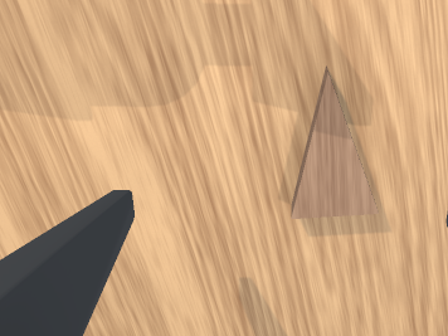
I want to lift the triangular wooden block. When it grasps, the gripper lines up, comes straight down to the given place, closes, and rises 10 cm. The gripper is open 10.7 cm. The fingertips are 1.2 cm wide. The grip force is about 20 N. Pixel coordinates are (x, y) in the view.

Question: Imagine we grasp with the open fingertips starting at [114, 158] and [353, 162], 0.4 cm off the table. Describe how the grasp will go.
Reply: A finger hits the triangular wooden block on the way in.
